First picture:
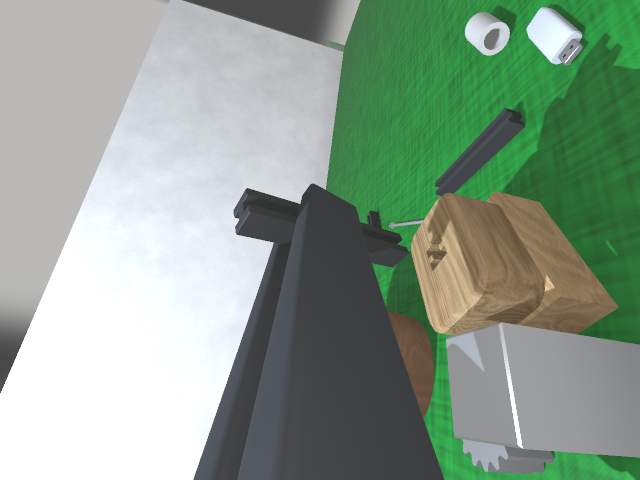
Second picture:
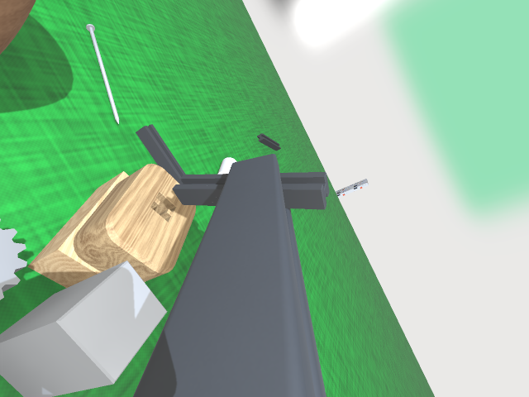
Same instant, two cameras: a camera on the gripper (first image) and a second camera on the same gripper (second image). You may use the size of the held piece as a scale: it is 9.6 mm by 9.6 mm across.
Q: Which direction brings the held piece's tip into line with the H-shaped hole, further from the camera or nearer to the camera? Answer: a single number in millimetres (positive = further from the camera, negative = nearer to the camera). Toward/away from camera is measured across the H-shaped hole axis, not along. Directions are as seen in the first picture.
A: -2.1
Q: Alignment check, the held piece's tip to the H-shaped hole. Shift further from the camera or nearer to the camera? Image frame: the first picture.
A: nearer
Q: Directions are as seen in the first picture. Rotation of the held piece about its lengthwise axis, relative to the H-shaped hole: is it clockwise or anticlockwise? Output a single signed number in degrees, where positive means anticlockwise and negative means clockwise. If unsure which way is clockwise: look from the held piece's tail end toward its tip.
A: 0
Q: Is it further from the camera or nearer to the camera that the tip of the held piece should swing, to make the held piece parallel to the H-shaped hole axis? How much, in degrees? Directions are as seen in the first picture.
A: 23 degrees nearer
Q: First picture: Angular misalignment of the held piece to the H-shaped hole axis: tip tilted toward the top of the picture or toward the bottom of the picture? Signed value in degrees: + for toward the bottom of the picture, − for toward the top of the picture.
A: 2
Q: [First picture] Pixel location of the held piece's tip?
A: (396, 250)
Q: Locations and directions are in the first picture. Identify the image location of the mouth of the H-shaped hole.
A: (435, 252)
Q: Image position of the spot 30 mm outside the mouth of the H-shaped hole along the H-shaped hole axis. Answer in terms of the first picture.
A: (364, 237)
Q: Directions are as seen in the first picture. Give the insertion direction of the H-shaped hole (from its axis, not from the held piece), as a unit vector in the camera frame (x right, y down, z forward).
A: [0.96, 0.19, 0.20]
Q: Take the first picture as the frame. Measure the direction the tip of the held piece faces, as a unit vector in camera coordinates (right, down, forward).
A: [0.79, 0.20, 0.57]
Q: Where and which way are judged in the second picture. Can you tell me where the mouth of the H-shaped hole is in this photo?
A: (164, 206)
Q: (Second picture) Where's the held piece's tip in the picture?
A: (182, 189)
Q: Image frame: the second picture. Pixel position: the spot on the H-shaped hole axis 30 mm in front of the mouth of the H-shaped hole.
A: (212, 181)
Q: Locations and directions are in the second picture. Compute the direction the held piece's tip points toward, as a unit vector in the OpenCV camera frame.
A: [-0.92, -0.01, 0.39]
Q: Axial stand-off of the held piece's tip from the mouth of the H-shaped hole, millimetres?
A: 15.2 mm
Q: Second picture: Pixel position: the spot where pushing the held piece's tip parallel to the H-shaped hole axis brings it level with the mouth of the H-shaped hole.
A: (158, 202)
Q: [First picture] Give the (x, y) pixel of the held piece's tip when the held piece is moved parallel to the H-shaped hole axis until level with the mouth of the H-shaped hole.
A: (431, 257)
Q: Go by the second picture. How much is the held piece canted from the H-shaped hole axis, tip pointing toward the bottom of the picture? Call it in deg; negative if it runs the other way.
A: -22
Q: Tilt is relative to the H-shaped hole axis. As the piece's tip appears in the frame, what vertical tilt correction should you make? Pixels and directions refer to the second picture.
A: Tip tilted down
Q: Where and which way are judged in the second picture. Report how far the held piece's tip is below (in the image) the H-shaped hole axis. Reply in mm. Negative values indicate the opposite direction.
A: -3.0
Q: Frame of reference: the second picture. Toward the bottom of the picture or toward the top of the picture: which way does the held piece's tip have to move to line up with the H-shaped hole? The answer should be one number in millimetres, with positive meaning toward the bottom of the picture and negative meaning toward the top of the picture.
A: 3.0
